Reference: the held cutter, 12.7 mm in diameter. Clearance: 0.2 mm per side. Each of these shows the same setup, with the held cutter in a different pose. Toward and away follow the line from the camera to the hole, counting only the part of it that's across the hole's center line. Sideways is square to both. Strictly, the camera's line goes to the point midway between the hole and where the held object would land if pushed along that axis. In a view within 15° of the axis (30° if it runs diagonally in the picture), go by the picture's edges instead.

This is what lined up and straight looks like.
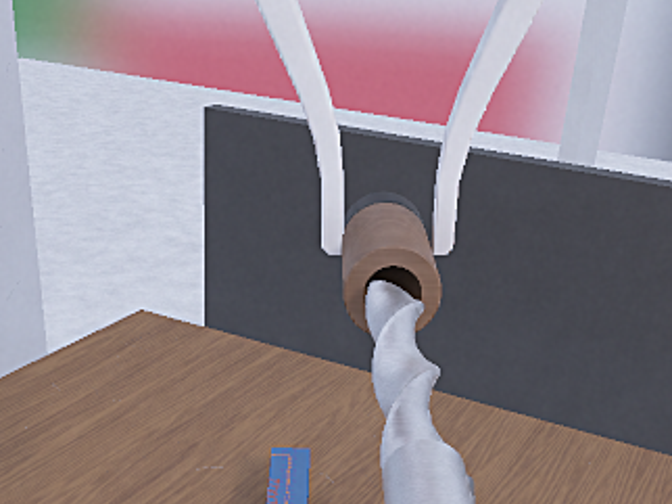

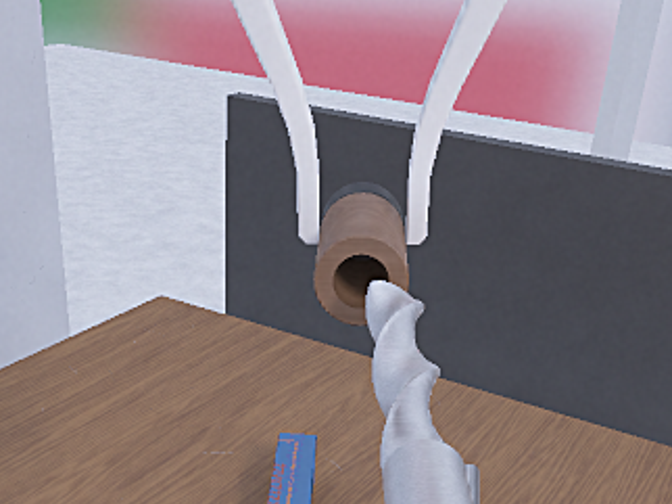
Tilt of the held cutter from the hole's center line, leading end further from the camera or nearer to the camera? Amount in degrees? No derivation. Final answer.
1° further
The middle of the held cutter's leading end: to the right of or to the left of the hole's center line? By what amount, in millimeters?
7.2 mm right
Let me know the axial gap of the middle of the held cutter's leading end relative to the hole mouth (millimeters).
9.9

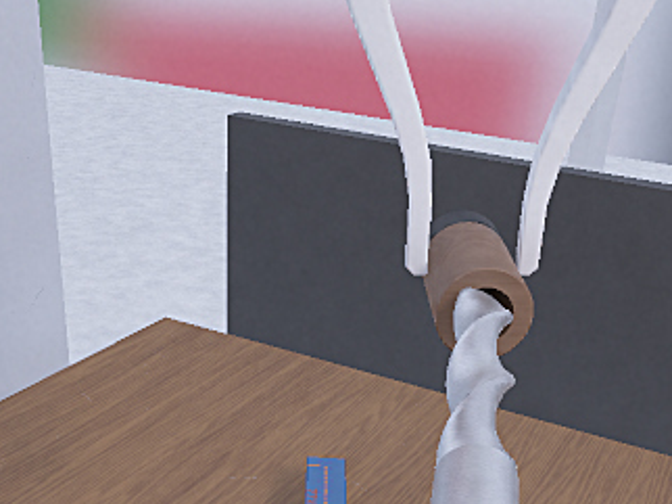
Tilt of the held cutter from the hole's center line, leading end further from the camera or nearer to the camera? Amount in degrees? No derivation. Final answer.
4° further
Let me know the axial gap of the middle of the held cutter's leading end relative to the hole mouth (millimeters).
1.5

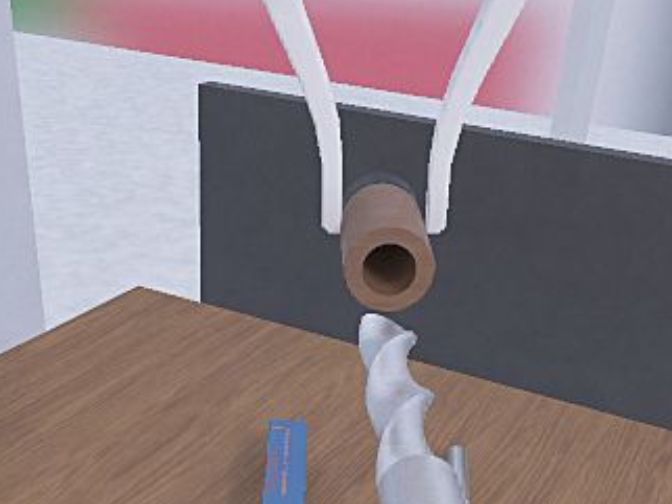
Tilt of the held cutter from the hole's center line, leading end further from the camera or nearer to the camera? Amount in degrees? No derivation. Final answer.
5° further
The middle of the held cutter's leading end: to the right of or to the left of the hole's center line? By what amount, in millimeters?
3.1 mm left
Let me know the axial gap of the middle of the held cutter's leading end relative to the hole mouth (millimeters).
20.1

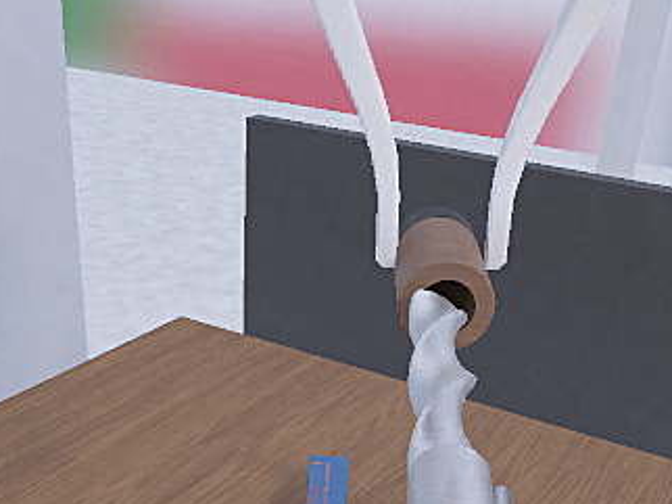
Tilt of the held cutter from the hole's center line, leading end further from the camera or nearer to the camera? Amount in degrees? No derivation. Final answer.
1° further
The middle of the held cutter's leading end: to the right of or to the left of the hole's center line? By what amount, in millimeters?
2.1 mm left
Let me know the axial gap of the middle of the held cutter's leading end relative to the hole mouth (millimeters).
4.7

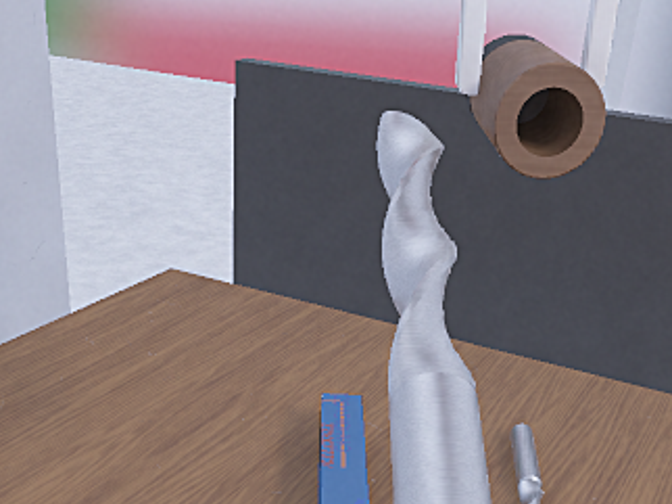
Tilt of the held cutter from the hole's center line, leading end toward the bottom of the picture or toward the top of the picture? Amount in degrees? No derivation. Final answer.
18° up
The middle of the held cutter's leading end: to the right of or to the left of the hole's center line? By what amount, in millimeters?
27.9 mm left
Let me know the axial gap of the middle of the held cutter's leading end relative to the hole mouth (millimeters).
2.4

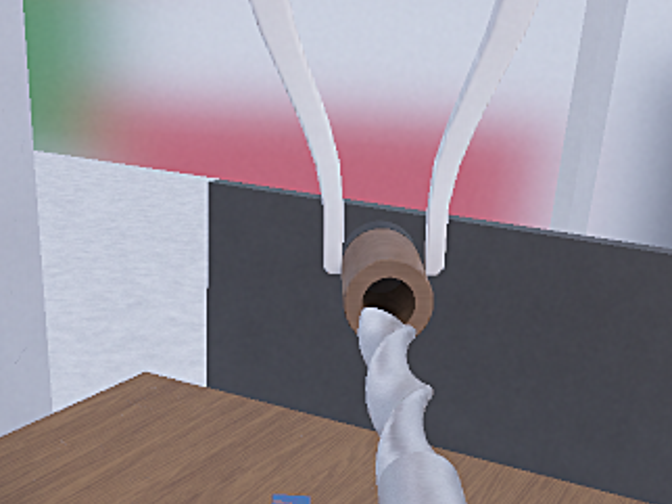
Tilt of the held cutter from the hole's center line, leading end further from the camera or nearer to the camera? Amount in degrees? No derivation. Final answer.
2° nearer
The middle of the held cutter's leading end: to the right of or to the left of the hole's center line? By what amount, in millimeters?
1.8 mm left
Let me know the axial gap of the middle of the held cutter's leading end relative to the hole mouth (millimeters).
19.6

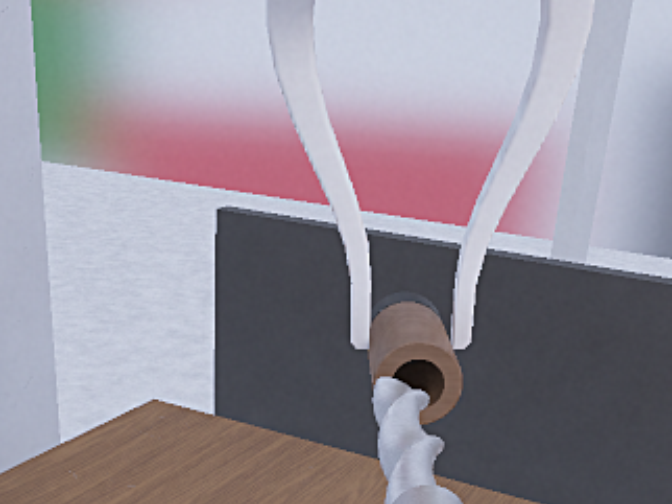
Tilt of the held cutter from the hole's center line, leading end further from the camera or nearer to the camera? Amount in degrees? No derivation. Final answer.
6° further
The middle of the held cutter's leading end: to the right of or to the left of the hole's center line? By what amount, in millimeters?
4.8 mm left
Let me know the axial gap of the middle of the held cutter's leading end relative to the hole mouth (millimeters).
12.0
